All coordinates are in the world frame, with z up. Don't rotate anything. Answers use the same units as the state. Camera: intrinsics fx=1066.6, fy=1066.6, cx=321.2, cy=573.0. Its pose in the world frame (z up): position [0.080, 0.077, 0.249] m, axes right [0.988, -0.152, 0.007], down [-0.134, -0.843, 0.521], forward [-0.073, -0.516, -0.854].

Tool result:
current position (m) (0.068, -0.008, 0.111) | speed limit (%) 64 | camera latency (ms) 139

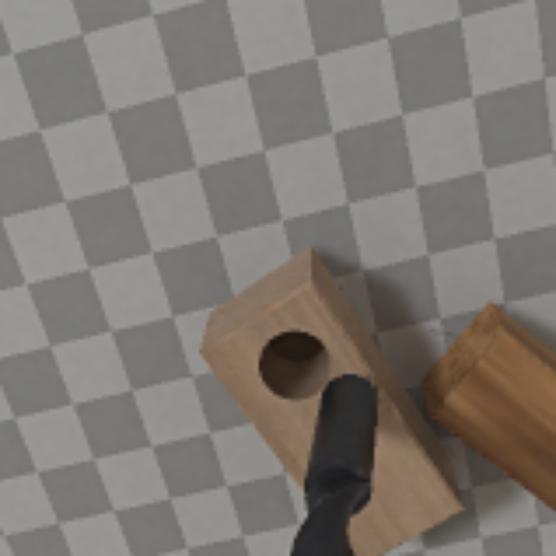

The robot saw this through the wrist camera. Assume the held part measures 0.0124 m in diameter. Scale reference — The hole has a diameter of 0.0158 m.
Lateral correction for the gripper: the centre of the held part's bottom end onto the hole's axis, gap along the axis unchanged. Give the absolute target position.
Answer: (0.057, -0.001, 0.111)
